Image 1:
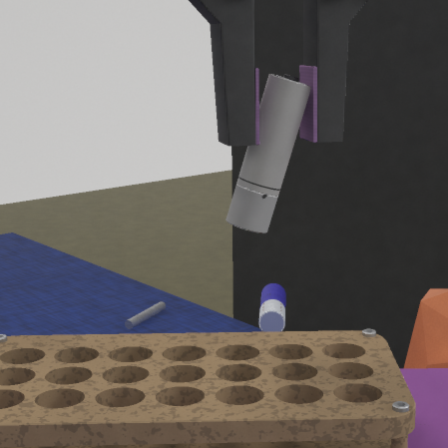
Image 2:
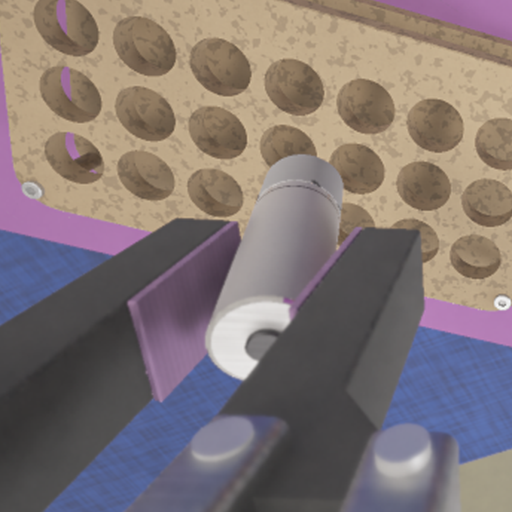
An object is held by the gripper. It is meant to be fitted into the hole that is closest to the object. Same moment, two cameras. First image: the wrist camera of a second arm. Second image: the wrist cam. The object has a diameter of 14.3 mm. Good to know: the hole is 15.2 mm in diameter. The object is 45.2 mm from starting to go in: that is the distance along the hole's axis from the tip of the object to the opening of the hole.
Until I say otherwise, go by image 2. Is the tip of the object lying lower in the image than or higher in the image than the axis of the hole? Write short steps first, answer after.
Tip at (304, 186), hole at (365, 107)
Gap along the axis ≈ 45.2 mm
Pushed straight in, it lands at (376, 118)
Its miss has a component of 11.1 px down in the image
Scale that way ≈ 3.69 px/mm
Offset = 11.1 / 3.69 = 3.0 mm
Answer: Lower
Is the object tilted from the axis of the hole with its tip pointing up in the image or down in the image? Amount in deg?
2° up
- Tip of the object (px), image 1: (246, 226)
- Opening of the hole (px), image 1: (237, 352)
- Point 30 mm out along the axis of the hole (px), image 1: (237, 269)
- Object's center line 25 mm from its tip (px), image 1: (268, 154)
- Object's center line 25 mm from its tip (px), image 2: (289, 248)
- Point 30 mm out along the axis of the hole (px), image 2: (320, 146)
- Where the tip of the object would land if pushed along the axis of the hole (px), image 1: (247, 354)
